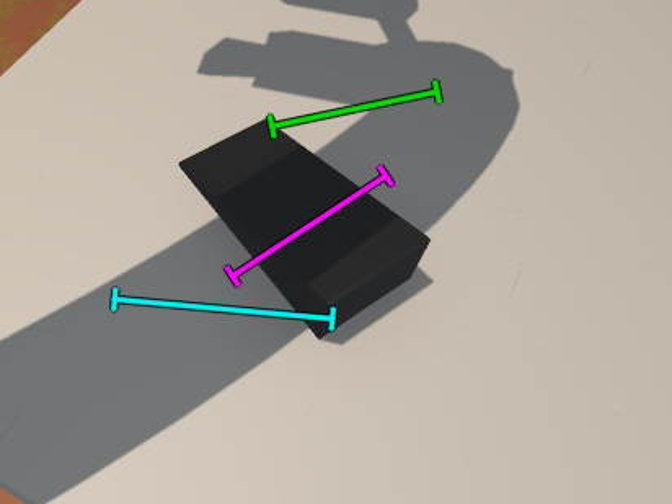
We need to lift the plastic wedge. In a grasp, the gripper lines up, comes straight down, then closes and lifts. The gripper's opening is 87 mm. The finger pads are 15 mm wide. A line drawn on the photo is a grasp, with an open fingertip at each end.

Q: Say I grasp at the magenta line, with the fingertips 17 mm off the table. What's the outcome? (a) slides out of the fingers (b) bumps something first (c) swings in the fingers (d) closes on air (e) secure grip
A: e
